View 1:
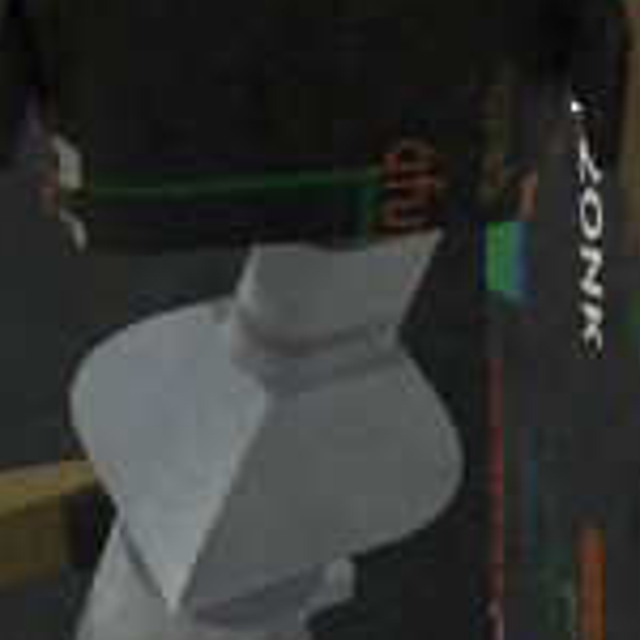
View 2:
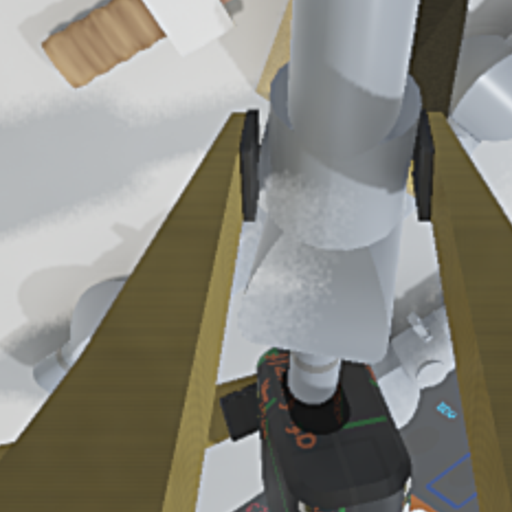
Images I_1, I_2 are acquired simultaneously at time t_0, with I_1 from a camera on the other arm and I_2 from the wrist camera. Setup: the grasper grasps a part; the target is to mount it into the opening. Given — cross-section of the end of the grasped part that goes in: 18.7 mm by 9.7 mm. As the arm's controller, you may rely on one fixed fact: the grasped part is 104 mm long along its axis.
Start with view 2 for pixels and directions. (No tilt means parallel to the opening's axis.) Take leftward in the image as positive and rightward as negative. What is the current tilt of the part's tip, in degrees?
4°
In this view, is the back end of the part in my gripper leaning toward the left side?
No
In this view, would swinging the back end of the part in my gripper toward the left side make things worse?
No
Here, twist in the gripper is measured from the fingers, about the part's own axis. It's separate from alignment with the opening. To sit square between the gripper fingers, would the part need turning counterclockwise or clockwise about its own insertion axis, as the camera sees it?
Counterclockwise
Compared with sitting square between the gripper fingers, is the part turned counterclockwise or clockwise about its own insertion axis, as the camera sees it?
Clockwise
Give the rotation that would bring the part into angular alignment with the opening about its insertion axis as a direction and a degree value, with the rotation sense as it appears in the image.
anticlockwise 23 deg
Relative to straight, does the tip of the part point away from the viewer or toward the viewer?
away
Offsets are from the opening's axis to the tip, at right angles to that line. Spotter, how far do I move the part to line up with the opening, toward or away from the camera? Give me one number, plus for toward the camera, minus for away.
+3 mm
